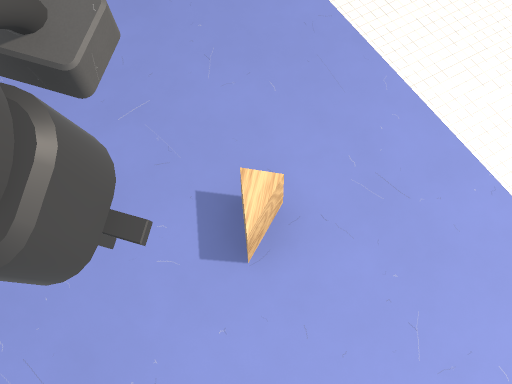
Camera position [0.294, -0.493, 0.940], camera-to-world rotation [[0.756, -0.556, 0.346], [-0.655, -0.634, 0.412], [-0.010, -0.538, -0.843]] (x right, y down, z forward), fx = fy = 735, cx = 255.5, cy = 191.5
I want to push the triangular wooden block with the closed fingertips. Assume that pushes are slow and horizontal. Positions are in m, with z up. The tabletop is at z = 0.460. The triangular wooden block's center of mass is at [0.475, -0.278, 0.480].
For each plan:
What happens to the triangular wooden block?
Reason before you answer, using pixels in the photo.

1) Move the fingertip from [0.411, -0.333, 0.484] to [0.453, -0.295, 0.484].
Center of mass: [257, 206]
Path: [238, 308] to [249, 234]
Looking along the push, its line passes 0.003 m left of the center of mass.
That leaves almost no lever to turn it.
Answer: It slides along with almost no turn.
